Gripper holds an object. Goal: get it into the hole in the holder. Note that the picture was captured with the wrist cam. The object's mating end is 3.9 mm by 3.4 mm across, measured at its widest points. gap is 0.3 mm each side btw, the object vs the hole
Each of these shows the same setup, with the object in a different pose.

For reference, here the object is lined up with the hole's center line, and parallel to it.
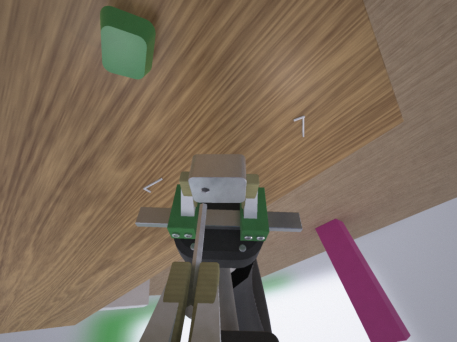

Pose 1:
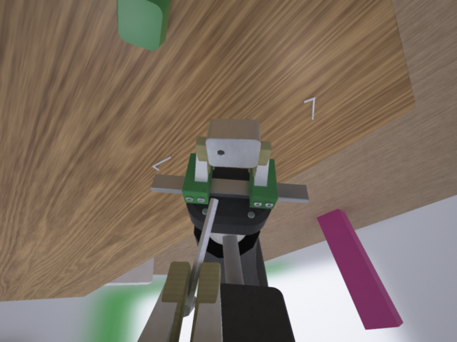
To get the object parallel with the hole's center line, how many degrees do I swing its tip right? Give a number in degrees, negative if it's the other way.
-8

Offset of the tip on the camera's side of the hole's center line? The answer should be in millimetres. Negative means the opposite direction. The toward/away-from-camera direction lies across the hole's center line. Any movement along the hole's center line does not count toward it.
+2

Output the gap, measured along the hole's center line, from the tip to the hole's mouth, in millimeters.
30 mm

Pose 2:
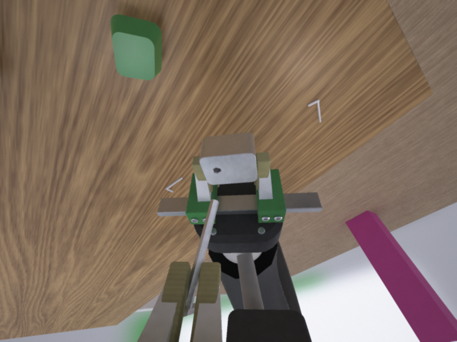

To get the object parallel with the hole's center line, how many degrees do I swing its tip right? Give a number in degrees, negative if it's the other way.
-10

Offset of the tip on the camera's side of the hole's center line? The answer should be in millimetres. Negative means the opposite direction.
+2

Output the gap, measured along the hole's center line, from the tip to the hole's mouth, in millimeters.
20 mm

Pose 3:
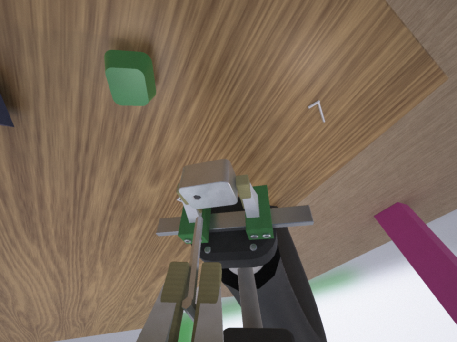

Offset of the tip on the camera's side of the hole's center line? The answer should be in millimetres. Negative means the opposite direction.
-1

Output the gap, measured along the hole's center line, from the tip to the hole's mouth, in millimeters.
12 mm
